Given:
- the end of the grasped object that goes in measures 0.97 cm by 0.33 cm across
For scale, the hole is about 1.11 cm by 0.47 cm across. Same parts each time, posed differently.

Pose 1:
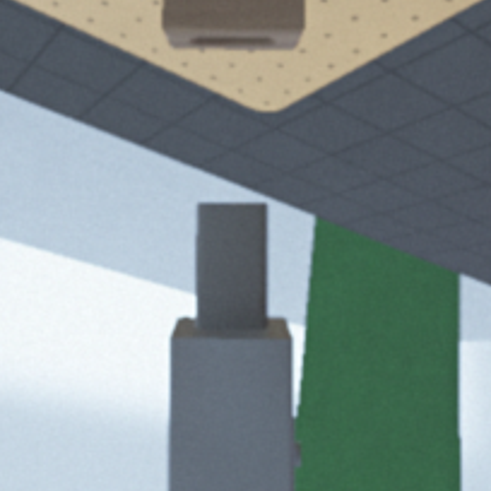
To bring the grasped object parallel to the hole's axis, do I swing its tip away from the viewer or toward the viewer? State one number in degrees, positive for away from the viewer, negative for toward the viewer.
0
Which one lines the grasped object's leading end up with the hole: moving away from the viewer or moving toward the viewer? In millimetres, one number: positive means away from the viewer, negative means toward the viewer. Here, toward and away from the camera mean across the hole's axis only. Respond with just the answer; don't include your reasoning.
0
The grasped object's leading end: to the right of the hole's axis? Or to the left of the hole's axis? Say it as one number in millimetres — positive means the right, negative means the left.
0

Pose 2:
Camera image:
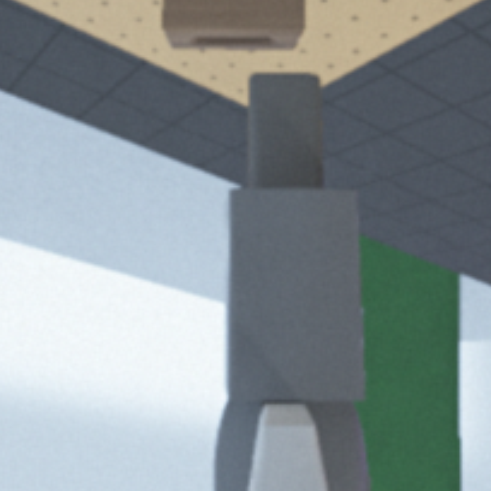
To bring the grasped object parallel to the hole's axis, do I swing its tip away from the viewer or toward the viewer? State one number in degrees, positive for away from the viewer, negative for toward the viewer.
-10
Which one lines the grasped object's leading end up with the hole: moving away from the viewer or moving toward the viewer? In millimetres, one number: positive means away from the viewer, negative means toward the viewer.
0
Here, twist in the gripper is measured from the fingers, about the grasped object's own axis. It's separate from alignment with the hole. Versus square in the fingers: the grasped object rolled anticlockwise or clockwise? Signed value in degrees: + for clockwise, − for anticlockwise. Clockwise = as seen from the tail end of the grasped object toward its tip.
+3
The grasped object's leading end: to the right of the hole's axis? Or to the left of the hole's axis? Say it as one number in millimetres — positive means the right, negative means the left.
+7

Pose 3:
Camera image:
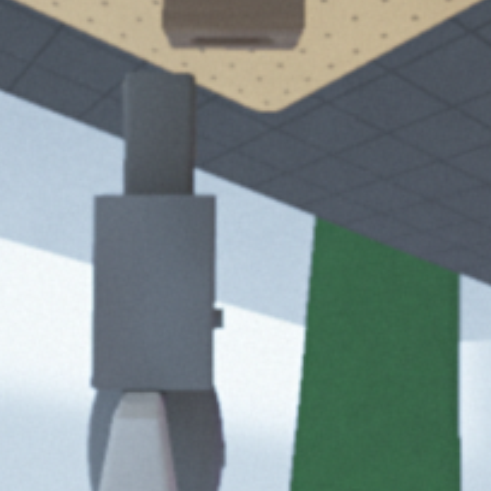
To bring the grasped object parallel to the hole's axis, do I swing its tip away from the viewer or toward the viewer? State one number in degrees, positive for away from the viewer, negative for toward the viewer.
0
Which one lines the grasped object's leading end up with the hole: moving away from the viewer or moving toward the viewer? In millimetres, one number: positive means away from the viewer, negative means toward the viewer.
-1
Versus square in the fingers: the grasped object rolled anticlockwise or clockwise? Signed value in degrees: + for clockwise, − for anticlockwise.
0
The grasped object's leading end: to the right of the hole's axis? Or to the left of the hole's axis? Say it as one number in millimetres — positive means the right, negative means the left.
-10

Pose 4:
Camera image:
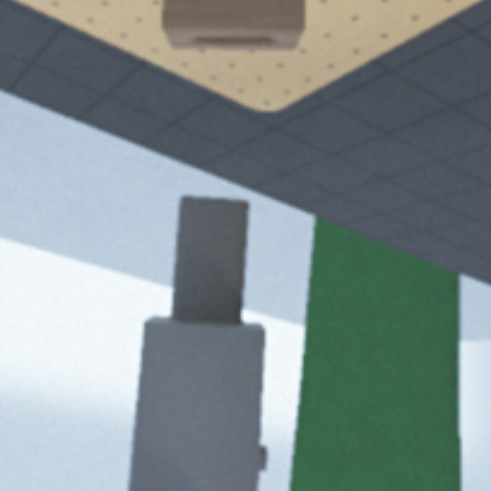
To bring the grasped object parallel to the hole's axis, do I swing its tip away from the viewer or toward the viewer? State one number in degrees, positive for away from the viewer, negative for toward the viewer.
-8
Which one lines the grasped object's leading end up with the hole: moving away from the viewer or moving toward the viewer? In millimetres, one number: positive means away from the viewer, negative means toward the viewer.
-2
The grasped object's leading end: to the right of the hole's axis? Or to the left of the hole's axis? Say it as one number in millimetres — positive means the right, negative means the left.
-2

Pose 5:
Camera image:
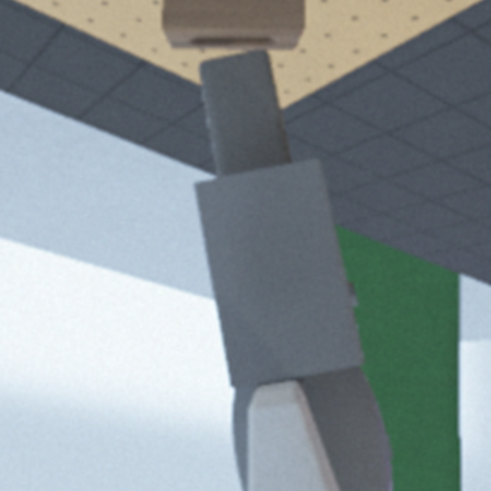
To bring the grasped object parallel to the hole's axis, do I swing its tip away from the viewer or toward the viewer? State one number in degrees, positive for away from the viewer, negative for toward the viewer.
-8
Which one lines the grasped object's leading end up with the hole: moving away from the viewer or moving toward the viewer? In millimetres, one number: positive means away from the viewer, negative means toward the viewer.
+2
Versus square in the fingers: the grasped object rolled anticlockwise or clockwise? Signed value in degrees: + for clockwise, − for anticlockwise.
+10
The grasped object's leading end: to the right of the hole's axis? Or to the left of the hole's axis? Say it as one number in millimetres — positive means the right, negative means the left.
0

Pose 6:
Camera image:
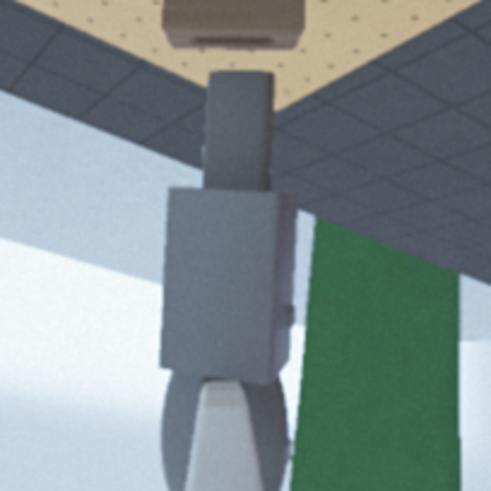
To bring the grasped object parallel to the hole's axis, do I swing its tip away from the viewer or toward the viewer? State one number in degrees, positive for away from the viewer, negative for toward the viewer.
0
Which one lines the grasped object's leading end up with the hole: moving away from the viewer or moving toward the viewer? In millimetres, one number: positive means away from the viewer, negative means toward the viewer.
-3
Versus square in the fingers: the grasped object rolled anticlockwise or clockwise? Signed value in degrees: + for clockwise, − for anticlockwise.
-21
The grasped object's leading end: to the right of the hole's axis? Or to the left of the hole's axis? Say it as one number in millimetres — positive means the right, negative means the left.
+1

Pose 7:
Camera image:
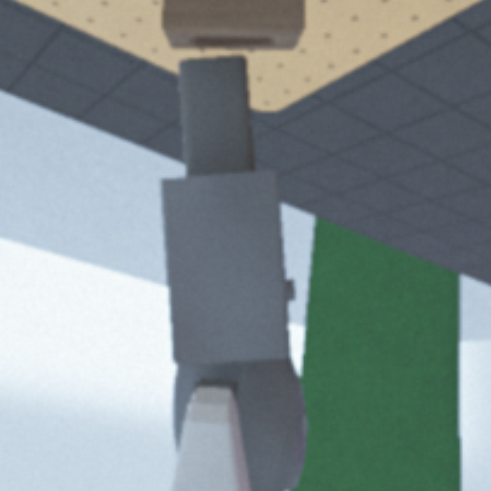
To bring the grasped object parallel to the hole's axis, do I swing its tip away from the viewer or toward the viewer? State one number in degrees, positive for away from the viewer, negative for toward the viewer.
0
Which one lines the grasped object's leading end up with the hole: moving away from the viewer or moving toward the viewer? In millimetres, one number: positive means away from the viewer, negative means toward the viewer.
-3
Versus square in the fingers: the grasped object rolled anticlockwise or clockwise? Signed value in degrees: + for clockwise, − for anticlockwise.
+7
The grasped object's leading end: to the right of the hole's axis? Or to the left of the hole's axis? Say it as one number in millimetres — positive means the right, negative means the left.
-3
